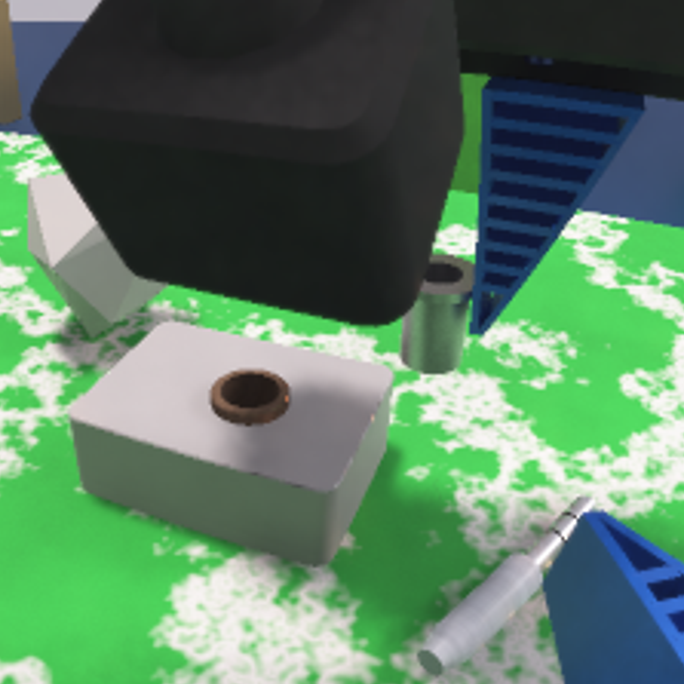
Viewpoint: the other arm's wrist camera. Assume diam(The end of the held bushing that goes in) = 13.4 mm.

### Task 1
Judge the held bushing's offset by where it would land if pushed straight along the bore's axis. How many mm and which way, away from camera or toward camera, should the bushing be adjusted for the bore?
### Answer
15.6 mm away from the camera.
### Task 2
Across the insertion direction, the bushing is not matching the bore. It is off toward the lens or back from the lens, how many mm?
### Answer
Toward the lens, 15.6 mm.
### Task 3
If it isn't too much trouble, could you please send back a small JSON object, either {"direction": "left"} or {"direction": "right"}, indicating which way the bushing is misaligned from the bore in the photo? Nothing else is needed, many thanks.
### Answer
{"direction": "right"}
